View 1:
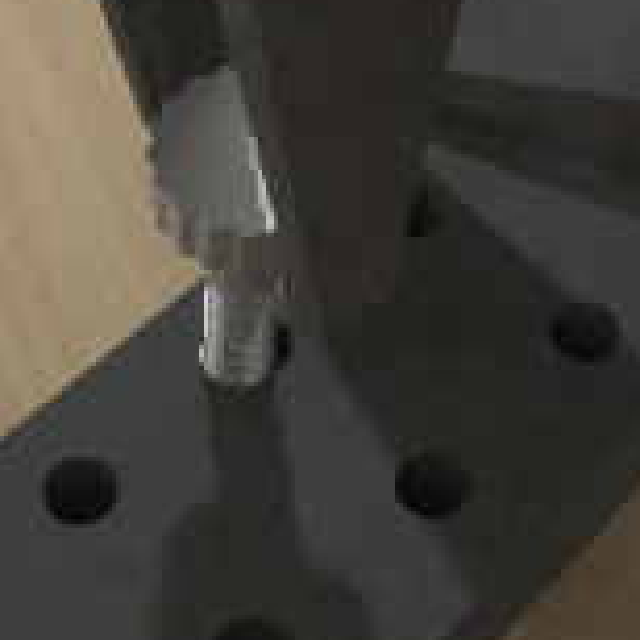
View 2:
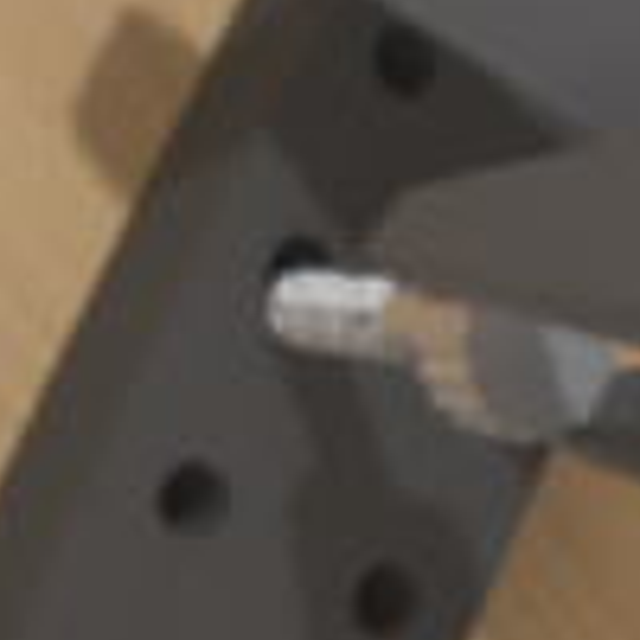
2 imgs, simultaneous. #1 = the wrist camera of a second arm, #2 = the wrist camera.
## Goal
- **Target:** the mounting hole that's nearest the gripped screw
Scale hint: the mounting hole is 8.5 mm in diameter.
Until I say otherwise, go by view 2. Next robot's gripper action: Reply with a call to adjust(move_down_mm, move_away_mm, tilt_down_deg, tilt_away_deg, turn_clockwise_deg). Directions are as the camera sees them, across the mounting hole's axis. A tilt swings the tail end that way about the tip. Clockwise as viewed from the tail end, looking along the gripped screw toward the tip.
adjust(-3.7, 0.9, -2, -6, 0)
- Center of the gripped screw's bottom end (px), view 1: (237, 358)
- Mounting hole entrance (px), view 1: (256, 343)
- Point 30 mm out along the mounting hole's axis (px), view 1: (243, 171)
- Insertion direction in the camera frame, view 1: [0.04, 0.69, 0.72]
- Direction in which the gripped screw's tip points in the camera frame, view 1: [-0.05, 0.64, 0.77]
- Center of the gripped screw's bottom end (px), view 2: (300, 308)
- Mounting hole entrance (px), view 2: (301, 273)
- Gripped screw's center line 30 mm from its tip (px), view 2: (483, 329)
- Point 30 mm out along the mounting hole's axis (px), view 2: (454, 278)
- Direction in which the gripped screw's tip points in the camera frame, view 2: [-0.67, -0.12, 0.73]
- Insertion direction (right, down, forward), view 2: [-0.58, -0.09, 0.81]
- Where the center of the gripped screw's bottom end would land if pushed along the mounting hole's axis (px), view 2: (292, 307)
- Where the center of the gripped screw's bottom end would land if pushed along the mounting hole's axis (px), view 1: (238, 367)

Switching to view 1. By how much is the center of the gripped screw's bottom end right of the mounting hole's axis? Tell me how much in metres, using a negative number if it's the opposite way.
-0.002

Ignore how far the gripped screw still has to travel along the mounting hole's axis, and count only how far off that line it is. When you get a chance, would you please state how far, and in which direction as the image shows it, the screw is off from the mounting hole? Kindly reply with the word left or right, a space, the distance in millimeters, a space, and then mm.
left 2 mm
